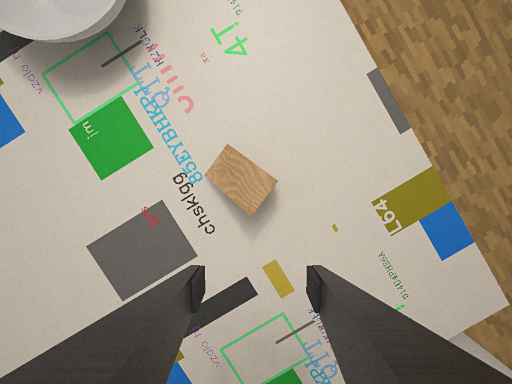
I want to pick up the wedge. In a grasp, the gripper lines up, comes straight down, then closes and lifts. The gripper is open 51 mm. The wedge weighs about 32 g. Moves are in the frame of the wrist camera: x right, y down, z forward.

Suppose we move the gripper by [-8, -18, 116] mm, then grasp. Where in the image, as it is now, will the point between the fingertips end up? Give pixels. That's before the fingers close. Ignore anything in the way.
[247, 220]

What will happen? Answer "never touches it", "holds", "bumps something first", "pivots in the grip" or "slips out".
slips out

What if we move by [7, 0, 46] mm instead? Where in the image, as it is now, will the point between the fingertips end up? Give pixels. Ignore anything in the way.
[266, 257]

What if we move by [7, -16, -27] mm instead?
[271, 259]

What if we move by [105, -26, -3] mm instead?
[467, 227]
